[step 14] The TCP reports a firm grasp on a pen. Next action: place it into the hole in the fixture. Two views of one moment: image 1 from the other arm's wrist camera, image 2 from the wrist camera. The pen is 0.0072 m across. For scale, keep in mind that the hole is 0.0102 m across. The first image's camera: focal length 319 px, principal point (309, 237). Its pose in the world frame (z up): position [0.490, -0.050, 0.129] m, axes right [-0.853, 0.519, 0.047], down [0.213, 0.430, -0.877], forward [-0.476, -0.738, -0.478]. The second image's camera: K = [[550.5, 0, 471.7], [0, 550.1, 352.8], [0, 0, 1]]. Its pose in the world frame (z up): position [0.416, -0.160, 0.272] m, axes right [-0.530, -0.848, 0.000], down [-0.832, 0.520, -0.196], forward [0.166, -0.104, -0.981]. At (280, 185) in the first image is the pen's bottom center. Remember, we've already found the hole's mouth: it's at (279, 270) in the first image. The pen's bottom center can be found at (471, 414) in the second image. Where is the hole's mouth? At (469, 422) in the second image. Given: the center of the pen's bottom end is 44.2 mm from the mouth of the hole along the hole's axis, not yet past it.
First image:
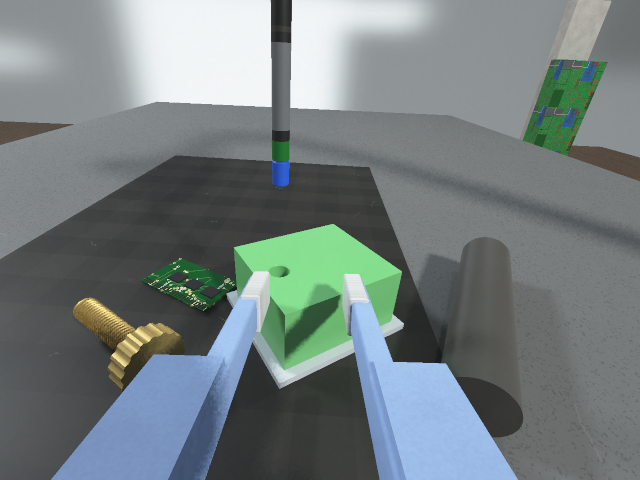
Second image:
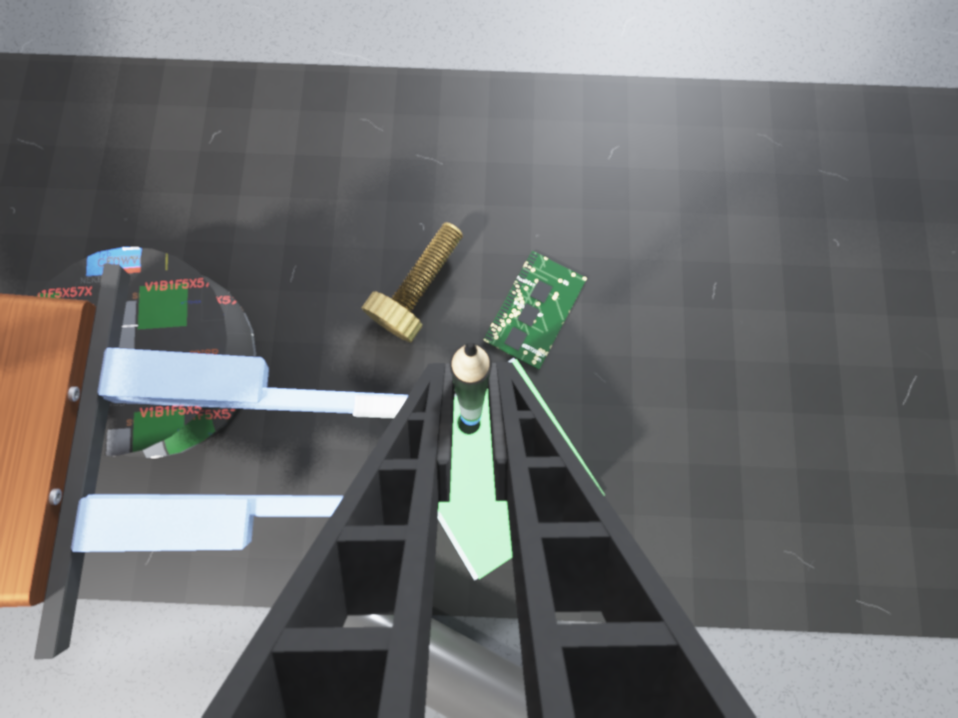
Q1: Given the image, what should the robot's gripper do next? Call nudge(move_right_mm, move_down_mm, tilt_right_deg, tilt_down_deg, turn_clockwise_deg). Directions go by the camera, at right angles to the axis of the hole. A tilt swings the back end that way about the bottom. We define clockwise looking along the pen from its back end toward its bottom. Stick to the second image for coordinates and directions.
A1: nudge(-1.0, -0.4, 0, 0, 0)
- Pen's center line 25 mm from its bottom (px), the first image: (280, 125)
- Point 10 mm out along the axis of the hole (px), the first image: (279, 253)
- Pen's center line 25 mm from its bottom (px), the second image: (471, 407)
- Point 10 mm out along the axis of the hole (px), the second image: (469, 420)
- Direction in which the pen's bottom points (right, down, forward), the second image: [0.00, 0.20, 0.98]
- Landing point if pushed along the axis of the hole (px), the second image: (471, 423)
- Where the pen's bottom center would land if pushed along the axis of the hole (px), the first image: (280, 269)
